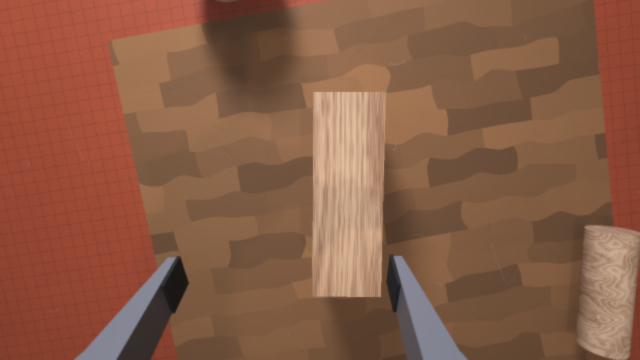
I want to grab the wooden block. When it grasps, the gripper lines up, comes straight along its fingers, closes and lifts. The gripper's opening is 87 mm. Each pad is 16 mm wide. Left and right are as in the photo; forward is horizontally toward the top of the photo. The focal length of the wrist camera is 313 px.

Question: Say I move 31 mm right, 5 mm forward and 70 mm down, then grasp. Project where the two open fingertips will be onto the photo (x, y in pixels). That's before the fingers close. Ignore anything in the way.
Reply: [279, 221] and [413, 220]

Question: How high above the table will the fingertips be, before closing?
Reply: 77 mm

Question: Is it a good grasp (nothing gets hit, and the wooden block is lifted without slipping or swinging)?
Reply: No

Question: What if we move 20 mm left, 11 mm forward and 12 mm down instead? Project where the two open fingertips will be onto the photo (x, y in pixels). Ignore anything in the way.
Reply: [153, 237] and [340, 235]

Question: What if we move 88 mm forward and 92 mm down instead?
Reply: [238, 97] and [363, 95]

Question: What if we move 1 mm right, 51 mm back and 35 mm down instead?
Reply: [218, 334] and [375, 334]

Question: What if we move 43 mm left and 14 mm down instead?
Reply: [108, 257] and [290, 256]
